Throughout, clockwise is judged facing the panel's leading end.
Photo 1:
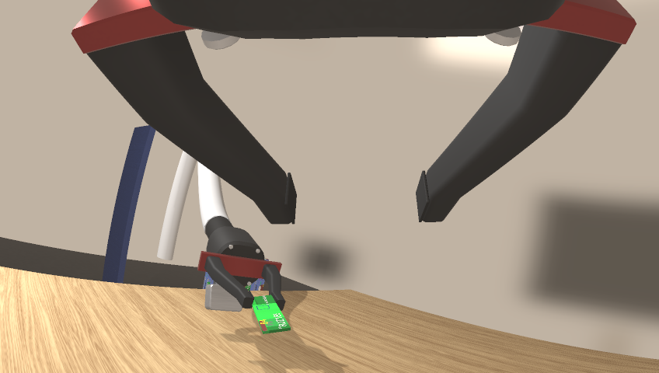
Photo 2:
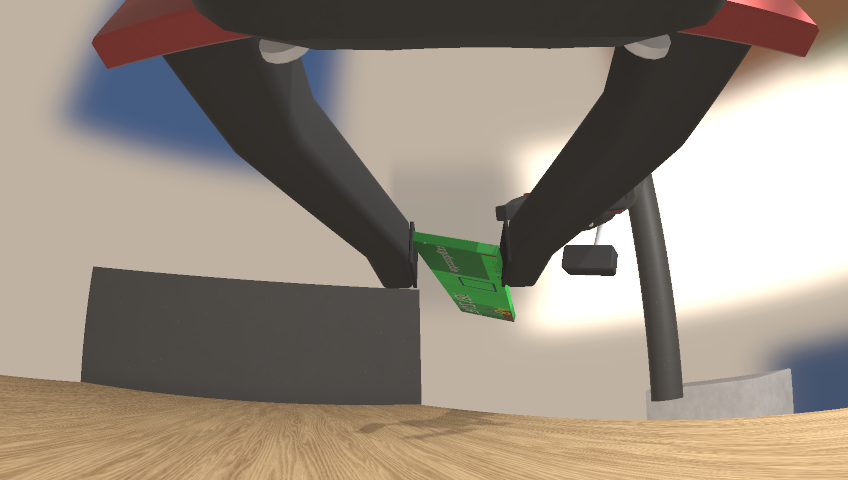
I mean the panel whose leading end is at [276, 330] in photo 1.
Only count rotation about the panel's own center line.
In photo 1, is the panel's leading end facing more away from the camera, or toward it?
toward

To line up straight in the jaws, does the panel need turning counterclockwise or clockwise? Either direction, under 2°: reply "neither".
clockwise

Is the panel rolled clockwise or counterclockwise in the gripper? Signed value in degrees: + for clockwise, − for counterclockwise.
-15
